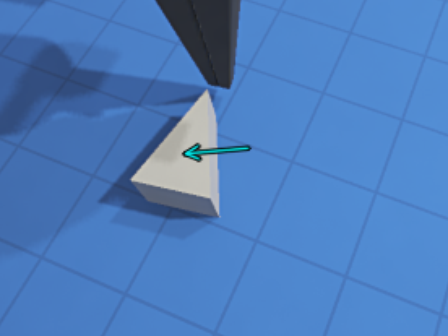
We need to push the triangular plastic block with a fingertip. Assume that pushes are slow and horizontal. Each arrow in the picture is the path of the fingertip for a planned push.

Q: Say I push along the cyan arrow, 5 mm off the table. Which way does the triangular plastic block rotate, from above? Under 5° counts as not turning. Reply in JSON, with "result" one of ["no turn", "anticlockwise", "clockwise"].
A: {"result": "anticlockwise"}
